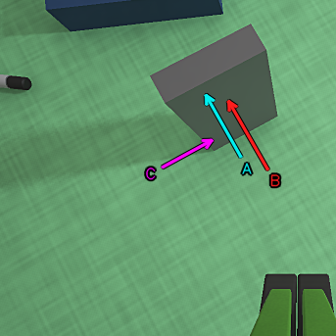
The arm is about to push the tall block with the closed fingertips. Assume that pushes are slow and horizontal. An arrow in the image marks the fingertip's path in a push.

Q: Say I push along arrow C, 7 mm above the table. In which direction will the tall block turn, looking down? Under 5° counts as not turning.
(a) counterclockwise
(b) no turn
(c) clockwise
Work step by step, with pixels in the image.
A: The push goes from (162, 167) to (211, 140).
In the image, it goes mostly right.
The center of mass is at (228, 100). Projected to the push's height, it's at (240, 122).
The push's line passes through the center of mass.
Pushing right, through the center of mass, slides it with almost no turn.
Answer: b
